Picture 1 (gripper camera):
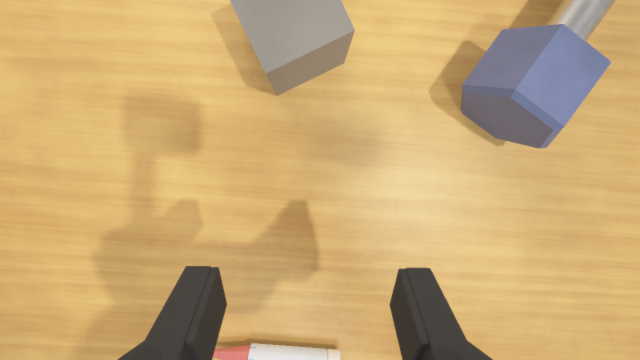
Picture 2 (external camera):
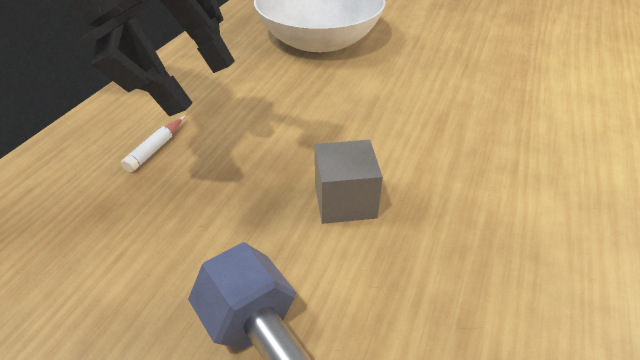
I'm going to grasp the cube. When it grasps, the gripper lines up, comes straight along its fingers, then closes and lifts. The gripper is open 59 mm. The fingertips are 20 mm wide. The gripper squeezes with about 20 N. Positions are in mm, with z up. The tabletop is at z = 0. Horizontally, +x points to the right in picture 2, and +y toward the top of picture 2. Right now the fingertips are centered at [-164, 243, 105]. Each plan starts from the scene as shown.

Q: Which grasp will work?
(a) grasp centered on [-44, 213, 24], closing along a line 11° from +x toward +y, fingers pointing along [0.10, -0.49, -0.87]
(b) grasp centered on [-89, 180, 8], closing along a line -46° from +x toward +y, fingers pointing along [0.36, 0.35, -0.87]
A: (a)

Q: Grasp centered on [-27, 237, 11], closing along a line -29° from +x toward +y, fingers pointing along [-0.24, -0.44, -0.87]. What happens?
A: It slips out as the fingers close.

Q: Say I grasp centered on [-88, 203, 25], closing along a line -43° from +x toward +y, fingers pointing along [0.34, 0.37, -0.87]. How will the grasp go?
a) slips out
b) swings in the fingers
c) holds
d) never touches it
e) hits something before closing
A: e

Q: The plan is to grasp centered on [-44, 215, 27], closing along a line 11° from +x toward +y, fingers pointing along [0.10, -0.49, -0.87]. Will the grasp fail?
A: No

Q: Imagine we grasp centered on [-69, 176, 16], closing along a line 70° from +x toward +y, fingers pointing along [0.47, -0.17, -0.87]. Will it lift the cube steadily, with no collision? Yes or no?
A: No

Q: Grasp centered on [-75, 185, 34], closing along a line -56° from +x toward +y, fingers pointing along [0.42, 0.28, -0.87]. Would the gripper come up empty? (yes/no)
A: yes

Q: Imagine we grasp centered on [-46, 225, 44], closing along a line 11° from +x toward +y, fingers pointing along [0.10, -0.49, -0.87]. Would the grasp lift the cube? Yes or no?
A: Yes

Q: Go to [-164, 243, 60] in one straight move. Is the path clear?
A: Yes.

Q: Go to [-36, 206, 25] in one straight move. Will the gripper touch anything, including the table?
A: Yes.

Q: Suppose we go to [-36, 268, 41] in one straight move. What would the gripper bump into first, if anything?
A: The cube
